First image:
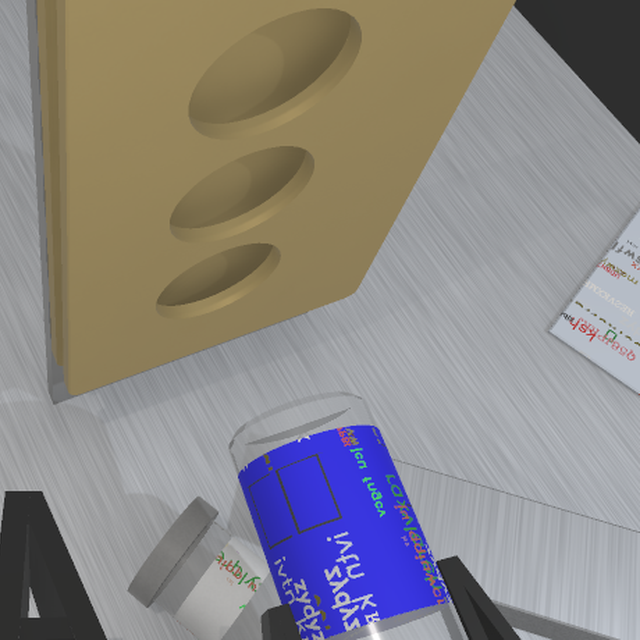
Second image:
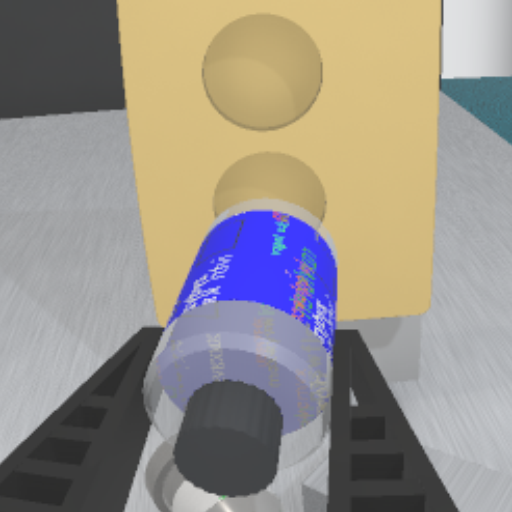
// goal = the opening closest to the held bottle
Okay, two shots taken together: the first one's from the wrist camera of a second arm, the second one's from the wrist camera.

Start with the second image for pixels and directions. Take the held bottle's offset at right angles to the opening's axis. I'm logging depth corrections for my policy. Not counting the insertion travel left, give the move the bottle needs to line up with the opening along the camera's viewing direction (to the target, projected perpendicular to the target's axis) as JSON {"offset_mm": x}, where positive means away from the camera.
{"offset_mm": 3.4}

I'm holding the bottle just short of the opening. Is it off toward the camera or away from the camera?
It's off toward the camera.

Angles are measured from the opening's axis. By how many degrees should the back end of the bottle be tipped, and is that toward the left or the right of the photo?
6°, toward the right.
